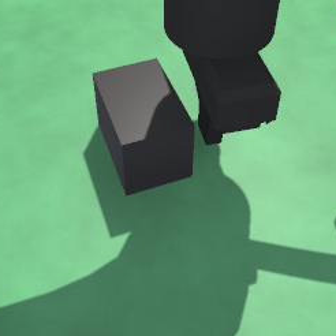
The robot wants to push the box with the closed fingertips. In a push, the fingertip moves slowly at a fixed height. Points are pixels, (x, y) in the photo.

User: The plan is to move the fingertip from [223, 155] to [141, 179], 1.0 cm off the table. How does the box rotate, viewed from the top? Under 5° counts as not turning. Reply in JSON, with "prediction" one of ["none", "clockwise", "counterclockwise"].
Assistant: {"prediction": "clockwise"}
